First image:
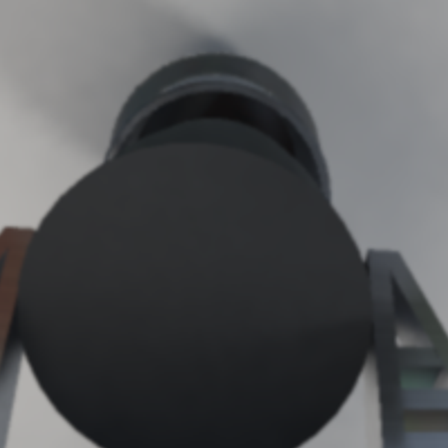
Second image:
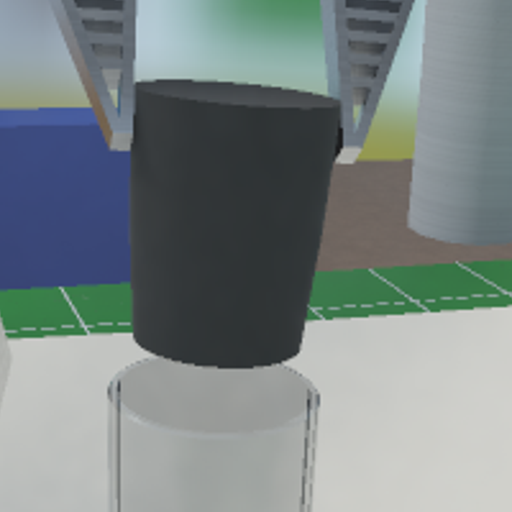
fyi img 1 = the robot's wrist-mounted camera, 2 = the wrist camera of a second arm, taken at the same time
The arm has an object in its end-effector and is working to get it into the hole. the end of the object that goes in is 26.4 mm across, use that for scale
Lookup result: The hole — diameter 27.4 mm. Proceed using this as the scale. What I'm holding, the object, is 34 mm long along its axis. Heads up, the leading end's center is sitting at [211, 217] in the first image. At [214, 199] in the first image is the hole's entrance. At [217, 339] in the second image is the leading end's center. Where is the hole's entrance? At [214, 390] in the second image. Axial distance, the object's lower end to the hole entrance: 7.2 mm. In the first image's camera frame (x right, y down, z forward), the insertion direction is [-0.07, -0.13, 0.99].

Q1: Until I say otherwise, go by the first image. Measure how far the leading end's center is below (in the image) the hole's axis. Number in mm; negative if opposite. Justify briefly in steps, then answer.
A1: Leading end at [211, 217], hole at [214, 199]
Gap along the axis ≈ 7.2 mm
Pushed straight in, it lands at [211, 206]
Its miss has a component of 7.5 px toward the bottom of the picture
Scale that way ≈ 7.77 px/mm
Offset = 7.5 / 7.77 = 1.0 mm
=> 1.0

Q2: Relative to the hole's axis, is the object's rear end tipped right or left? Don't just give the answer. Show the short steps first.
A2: Leading end at [211, 217]
30 mm back along its center line: [195, 303]
If it were straight, that would be at [210, 287]
The difference has a component of 15.0 px left
At about 12.2 px/mm, that's 15.0 / 12.2 = 1.2 mm
Its rear end leans asin(1.2 / 30) = 2° that way, so its leading end points right
=> Left

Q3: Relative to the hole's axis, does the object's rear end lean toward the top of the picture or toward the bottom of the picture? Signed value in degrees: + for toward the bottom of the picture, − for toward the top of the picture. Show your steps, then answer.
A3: Leading end at [211, 217]
30 mm back along its center line: [195, 303]
If it were straight, that would be at [210, 287]
The difference has a component of 15.9 px toward the bottom of the picture
At about 11.65 px/mm, that's 15.9 / 11.65 = 1.4 mm
Its rear end leans asin(1.4 / 30) = 3° that way, so its leading end points toward the top of the picture
=> 3
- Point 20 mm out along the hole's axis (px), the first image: [214, 232]
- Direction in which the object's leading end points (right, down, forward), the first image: [-0.03, -0.17, 0.98]
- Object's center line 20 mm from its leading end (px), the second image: [228, 198]
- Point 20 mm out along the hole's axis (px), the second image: [220, 253]
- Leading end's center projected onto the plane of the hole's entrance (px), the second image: [215, 387]

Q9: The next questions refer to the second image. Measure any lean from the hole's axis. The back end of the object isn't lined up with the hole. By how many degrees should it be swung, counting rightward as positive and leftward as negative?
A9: -2°

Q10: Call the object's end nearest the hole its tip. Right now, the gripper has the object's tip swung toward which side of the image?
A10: Left

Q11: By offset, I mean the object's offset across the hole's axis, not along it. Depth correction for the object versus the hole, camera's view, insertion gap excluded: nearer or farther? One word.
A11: nearer

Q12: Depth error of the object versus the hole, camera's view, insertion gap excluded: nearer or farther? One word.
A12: farther
